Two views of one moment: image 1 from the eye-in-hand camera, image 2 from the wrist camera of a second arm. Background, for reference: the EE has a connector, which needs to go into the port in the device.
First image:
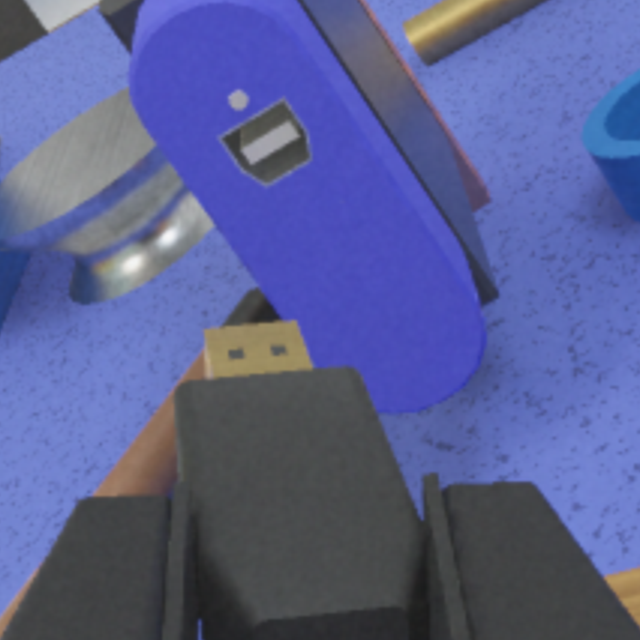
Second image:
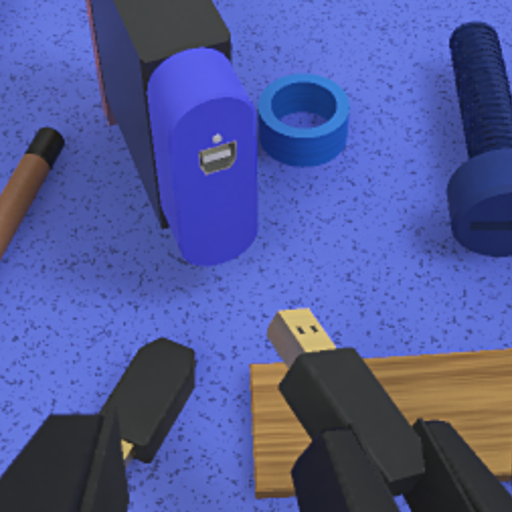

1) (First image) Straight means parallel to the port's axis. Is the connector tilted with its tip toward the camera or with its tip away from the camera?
It's tilted 4° with its tip away from the camera.
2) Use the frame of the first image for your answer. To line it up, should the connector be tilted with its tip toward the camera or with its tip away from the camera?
Tilt it 4° with its tip toward the camera.
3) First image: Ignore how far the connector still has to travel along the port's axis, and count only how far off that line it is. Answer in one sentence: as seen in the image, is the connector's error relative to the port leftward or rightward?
Its error is leftward.
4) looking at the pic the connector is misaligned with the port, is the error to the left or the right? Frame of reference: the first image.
to the left
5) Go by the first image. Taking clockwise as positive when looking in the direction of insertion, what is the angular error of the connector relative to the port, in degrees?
30°
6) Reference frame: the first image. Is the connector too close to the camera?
No.
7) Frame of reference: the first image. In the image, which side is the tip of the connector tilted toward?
Left
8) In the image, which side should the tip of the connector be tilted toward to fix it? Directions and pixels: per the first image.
Right
